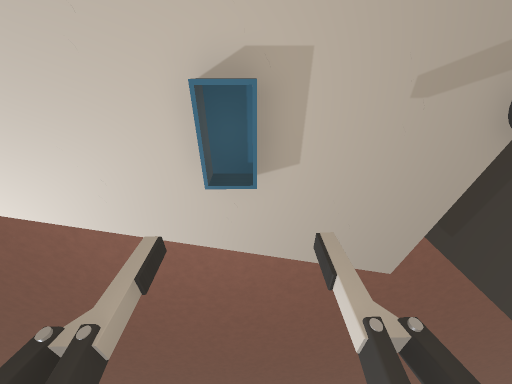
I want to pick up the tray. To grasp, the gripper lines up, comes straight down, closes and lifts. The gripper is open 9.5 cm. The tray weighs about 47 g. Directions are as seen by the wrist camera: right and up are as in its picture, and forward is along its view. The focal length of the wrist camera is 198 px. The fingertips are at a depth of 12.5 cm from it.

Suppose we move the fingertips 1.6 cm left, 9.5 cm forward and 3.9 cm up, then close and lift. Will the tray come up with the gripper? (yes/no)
yes
